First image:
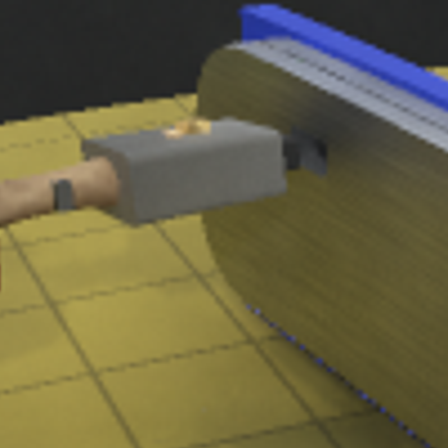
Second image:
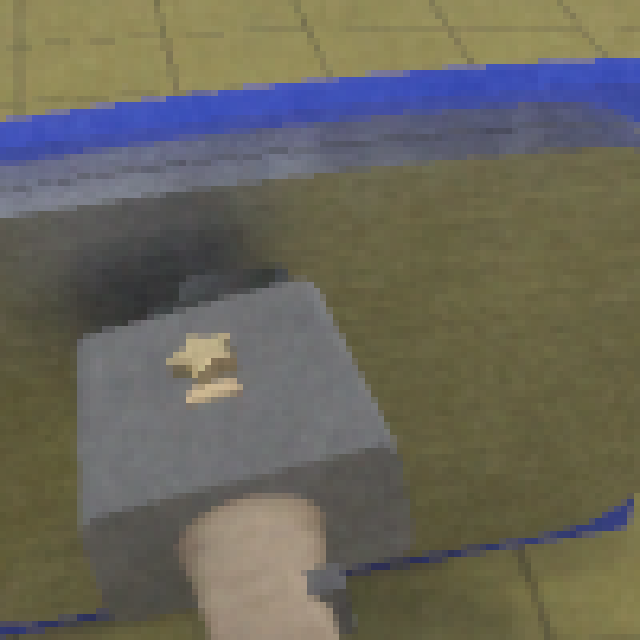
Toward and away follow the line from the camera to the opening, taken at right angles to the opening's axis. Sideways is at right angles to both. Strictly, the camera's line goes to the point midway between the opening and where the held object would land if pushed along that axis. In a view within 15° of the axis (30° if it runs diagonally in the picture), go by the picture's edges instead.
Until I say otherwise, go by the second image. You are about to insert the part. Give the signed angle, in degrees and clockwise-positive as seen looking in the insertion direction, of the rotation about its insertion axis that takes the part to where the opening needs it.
+12.1°
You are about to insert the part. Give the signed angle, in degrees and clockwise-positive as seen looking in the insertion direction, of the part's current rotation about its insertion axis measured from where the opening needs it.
-12.1°
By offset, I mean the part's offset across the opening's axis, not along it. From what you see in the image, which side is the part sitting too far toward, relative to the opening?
The left
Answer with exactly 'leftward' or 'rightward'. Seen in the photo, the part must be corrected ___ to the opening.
rightward
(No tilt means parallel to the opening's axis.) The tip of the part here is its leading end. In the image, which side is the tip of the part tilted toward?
Right
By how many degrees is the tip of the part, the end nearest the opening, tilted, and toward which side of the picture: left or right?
6.4° to the right
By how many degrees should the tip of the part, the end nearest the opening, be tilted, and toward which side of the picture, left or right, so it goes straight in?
6.4° to the left
